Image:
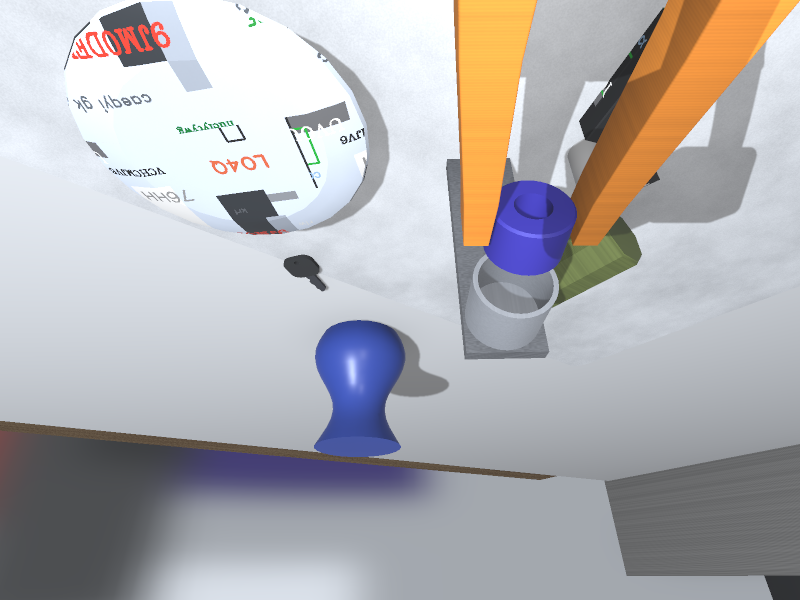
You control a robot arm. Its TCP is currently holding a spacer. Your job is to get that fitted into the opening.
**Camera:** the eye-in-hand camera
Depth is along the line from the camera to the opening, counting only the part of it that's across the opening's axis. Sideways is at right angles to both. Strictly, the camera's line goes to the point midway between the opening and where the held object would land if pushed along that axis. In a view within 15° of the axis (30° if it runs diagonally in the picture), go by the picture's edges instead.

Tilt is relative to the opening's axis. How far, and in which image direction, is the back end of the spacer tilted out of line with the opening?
3° to the left
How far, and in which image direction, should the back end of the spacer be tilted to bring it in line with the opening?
3° to the right
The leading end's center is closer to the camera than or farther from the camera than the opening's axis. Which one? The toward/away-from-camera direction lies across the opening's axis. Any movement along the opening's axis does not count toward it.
Farther
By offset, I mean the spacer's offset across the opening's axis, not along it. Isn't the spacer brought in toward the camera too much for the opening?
No
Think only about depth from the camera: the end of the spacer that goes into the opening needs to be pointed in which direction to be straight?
Away from the camera
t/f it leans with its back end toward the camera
false
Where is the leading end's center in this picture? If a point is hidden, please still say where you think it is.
(522, 245)
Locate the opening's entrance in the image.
(515, 281)
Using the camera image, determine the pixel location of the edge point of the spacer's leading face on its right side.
(561, 257)
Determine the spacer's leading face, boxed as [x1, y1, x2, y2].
[483, 219, 562, 275]
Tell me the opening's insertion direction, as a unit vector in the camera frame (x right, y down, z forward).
[0.01, 0.52, 0.85]
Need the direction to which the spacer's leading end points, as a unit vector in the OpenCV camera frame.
[0.02, 0.61, 0.79]
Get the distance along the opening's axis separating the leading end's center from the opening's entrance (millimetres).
14
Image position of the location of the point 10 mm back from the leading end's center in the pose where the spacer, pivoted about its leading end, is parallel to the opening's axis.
(528, 227)
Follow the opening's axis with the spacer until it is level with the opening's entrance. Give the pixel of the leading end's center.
(514, 269)
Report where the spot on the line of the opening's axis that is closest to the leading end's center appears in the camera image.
(524, 258)
